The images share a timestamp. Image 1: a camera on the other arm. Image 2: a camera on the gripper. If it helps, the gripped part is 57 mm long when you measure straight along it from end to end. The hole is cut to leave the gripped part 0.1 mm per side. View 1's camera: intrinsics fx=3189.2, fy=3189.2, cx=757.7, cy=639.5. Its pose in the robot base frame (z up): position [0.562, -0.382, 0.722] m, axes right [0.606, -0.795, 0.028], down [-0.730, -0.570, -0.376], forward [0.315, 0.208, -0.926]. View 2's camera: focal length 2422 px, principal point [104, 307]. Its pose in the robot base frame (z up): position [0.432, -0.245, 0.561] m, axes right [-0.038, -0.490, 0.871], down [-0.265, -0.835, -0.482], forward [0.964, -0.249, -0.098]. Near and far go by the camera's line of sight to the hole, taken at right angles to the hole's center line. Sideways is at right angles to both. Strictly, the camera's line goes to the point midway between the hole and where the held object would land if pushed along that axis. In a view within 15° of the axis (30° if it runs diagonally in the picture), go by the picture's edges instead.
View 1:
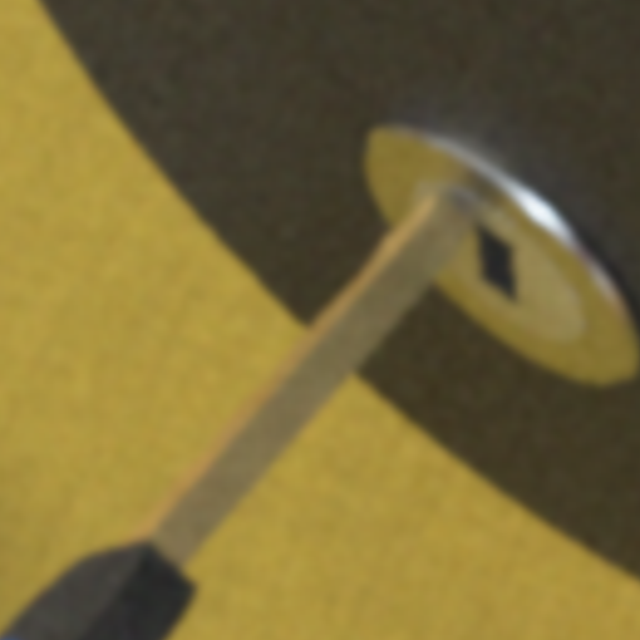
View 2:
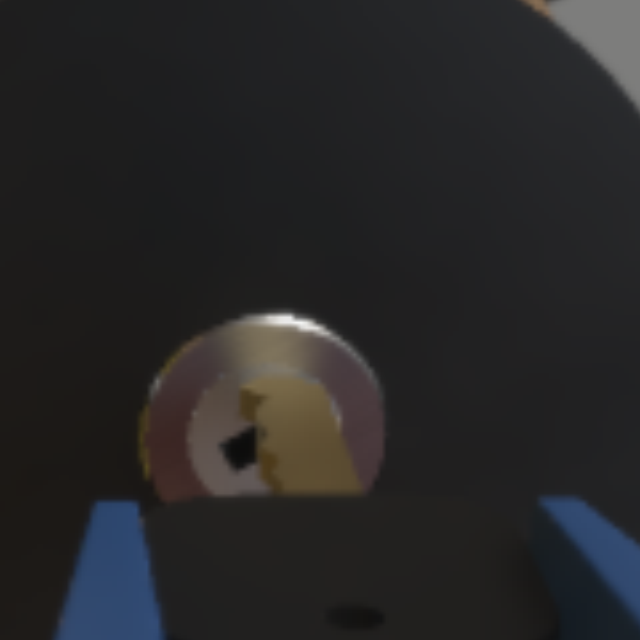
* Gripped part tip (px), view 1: [450, 211]
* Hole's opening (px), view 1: [497, 262]
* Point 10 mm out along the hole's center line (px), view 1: [393, 376]
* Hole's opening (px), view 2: [265, 437]
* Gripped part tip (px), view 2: [276, 390]
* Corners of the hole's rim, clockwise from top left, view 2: [217, 444], [296, 401], [313, 430], [234, 473]
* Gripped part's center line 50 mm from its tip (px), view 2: [349, 633]
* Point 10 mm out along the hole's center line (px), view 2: [277, 476]
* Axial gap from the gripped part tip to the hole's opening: 0.2 mm
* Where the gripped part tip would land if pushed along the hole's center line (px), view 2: [276, 389]
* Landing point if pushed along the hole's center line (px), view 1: [452, 209]

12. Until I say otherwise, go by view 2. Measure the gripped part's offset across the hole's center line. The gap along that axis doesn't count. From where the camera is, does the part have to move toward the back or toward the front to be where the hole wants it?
back

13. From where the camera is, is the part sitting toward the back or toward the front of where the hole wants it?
front

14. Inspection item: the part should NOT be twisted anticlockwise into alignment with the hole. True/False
False

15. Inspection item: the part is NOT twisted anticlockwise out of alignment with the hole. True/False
True

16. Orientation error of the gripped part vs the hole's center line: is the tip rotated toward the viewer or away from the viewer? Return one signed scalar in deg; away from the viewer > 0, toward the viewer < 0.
-1

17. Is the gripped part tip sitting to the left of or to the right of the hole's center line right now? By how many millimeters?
Right, 2.2 mm

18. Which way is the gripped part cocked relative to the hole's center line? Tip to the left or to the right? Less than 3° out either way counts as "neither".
neither
